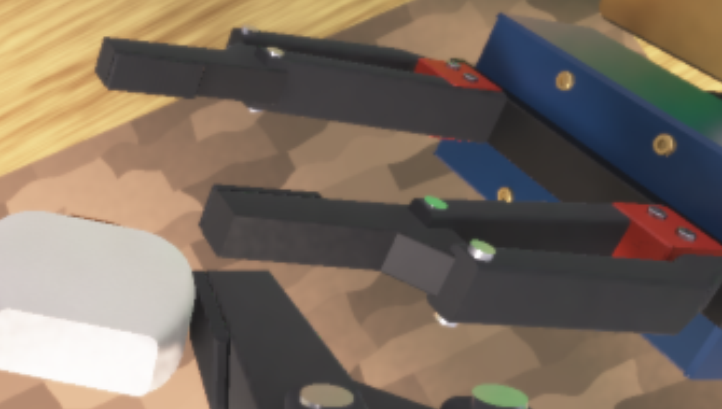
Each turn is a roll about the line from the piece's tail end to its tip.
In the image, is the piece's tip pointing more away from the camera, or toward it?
Away

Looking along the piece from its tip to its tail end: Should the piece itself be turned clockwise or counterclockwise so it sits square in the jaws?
Clockwise

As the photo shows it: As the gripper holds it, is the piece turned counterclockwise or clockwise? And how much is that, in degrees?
11° clockwise

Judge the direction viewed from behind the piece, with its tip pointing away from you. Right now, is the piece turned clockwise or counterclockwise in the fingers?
Clockwise

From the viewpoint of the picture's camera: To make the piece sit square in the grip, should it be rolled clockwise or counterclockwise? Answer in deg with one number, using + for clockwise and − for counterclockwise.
-11
